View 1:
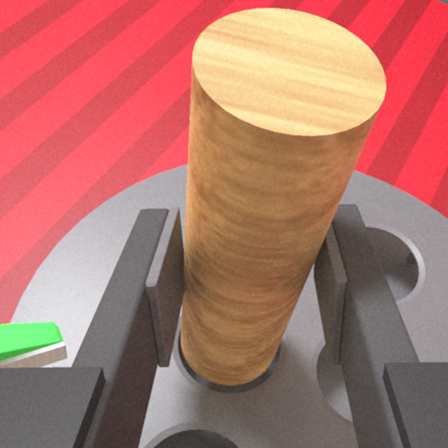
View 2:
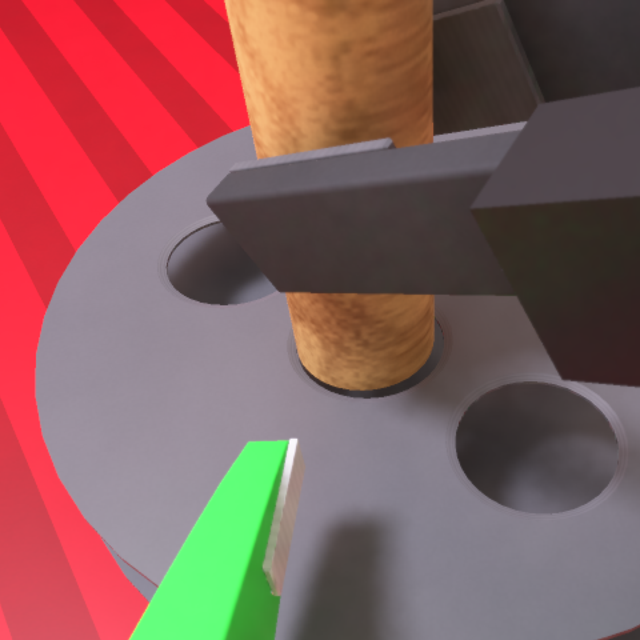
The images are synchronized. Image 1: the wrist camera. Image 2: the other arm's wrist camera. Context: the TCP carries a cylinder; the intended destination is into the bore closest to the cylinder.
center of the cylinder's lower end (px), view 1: [228, 339]
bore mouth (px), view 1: [230, 342]
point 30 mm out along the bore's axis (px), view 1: [240, 298]
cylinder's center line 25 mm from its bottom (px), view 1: [237, 302]
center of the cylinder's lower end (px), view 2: [365, 338]
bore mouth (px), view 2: [370, 339]
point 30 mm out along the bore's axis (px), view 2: [360, 236]
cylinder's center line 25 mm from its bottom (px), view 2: [356, 254]
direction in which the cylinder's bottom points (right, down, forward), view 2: [-0.02, 0.64, 0.77]
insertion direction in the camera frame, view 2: [-0.02, 0.63, 0.77]
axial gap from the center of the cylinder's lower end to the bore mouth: 0.2 mm
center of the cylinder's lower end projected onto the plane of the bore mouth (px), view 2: [365, 338]
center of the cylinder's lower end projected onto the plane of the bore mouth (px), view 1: [228, 340]

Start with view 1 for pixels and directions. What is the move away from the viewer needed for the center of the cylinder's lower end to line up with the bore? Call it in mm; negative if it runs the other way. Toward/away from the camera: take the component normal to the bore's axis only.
-1.0

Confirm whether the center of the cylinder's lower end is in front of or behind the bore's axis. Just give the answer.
behind

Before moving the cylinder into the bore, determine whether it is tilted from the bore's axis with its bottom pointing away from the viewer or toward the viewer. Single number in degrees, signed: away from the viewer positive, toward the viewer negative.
0

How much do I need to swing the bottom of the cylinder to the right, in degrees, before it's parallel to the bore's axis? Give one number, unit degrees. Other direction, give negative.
0

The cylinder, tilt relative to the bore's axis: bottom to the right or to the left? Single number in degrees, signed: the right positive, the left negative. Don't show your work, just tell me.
0
